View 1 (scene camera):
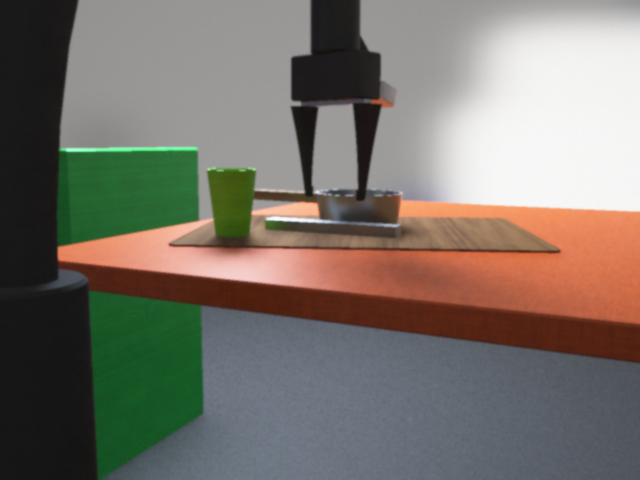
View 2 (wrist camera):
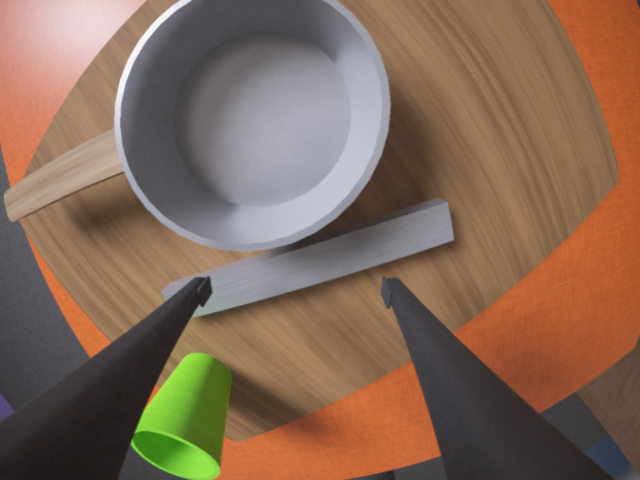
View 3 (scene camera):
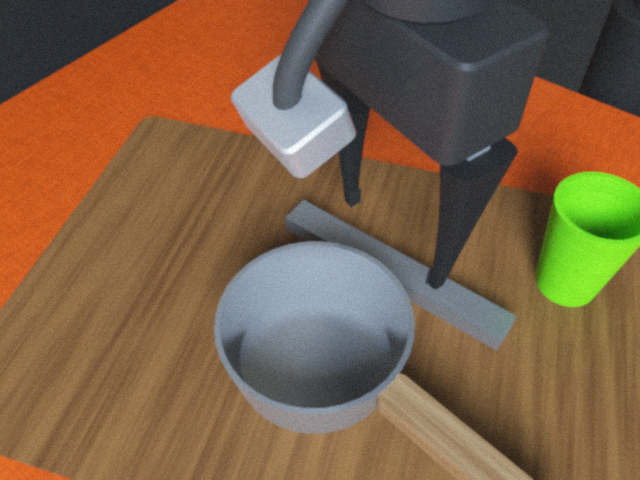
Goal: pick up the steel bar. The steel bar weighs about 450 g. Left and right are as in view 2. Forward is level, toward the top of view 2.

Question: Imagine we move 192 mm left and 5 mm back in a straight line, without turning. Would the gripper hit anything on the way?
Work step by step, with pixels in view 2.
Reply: Path of the gripper's tip: (294, 285) to (28, 277)
Height above the table: 44 mm to 44 mm
Nothing is in the way.
Answer: No
